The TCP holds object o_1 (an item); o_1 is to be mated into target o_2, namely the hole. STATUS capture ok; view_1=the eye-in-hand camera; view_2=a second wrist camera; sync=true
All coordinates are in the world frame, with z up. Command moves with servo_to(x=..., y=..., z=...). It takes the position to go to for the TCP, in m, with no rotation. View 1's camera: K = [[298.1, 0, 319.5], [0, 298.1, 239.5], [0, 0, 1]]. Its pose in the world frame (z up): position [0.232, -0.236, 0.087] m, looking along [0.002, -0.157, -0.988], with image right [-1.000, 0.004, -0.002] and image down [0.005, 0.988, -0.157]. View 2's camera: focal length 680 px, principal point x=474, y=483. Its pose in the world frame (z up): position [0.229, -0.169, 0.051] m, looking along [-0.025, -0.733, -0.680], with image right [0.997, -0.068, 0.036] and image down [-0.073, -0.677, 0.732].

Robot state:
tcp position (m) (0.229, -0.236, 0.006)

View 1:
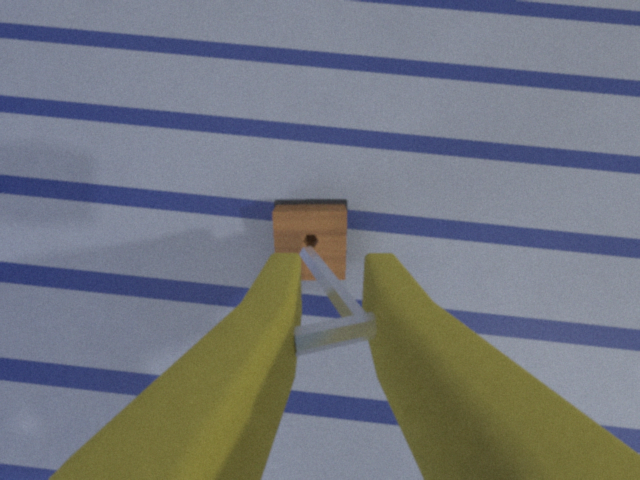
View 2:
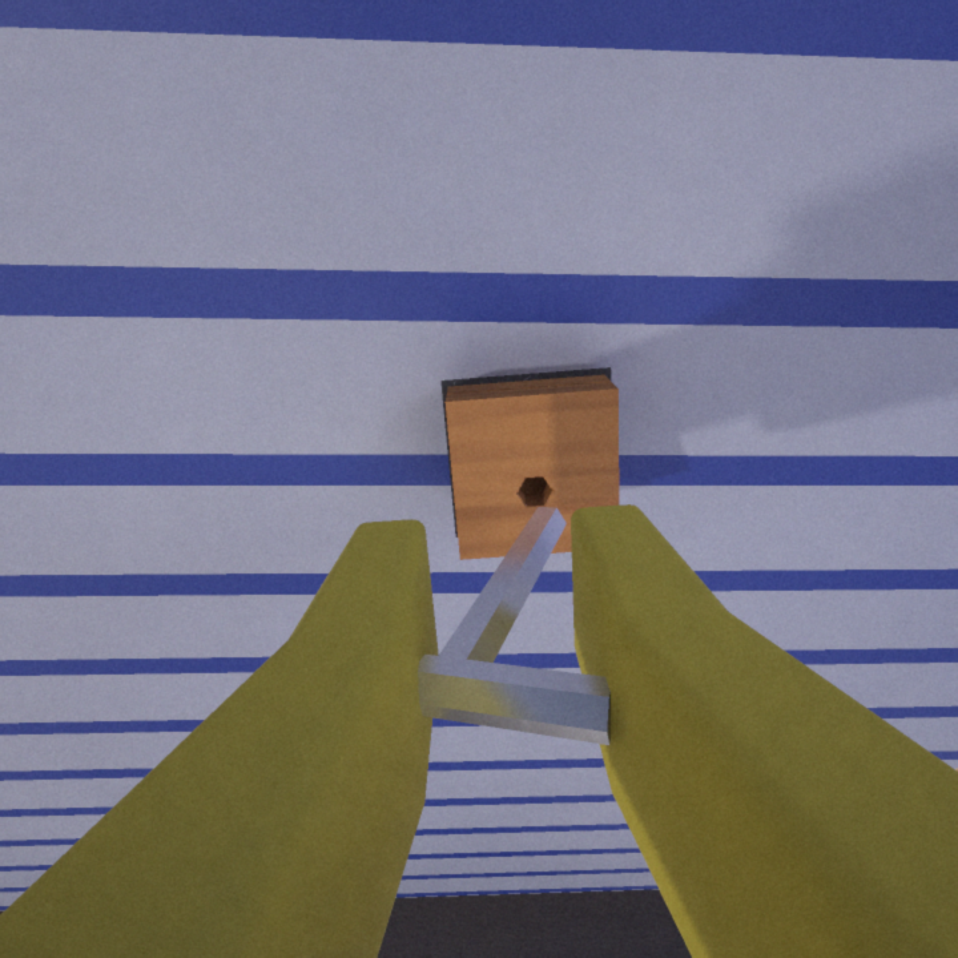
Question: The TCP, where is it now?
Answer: (0.229, -0.236, 0.006)
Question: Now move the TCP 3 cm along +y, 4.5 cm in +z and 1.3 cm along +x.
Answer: servo_to(x=0.242, y=-0.206, z=0.051)
